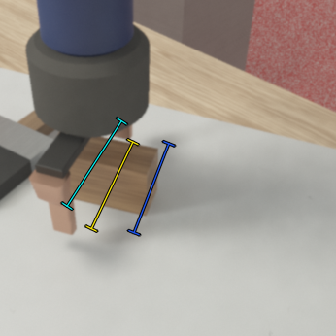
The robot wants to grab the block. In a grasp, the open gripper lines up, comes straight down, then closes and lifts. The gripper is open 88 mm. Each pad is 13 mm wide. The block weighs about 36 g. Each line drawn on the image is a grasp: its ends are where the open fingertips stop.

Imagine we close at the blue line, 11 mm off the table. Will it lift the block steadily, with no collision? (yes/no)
yes
